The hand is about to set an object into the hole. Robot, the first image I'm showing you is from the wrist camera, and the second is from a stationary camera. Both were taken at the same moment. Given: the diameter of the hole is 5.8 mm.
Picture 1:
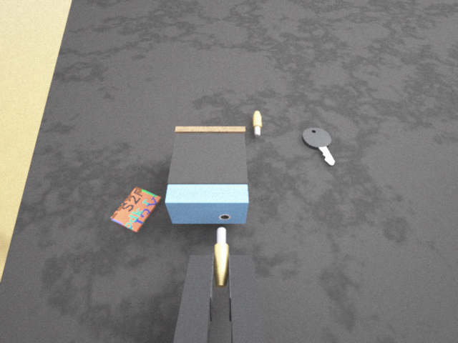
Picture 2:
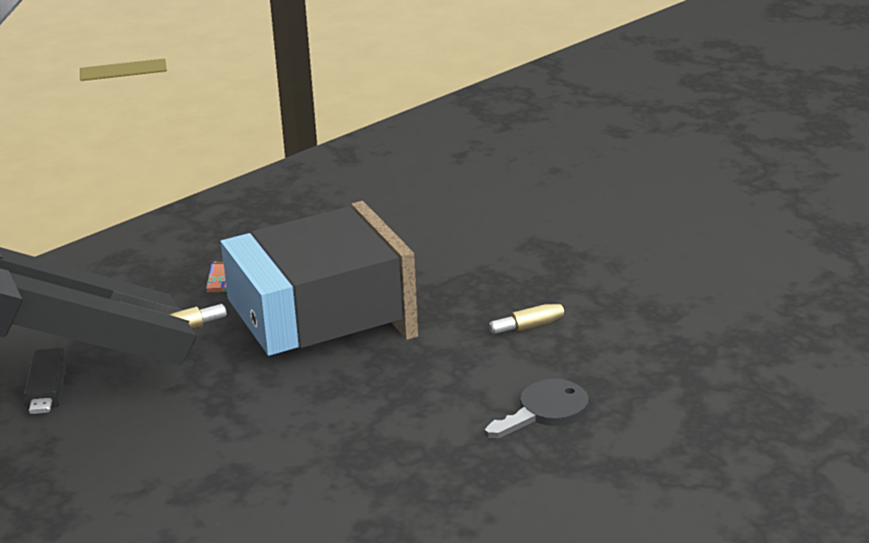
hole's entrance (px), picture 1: (224, 217)
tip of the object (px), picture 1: (221, 228)
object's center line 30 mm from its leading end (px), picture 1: (221, 280)
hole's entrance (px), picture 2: (253, 318)
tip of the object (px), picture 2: (224, 310)
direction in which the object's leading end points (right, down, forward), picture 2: [0.90, -0.25, 0.36]
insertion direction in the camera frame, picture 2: [0.90, -0.25, 0.36]
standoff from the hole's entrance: 11.2 mm
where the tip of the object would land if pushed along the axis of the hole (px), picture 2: (250, 303)
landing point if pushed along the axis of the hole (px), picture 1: (221, 212)

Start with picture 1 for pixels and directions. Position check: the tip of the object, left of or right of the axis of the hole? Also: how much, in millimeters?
left, 2.1 mm

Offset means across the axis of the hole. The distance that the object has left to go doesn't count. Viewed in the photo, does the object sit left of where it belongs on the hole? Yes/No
Yes

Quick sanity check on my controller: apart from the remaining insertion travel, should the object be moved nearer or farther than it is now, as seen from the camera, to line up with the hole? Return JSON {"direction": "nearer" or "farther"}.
{"direction": "farther"}

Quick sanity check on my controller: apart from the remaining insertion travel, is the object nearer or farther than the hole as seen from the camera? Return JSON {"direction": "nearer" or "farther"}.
{"direction": "nearer"}

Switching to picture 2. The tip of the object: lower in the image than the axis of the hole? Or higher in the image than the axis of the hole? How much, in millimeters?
higher, 6.5 mm

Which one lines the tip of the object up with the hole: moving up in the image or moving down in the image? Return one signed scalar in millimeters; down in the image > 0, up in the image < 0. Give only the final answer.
6.5
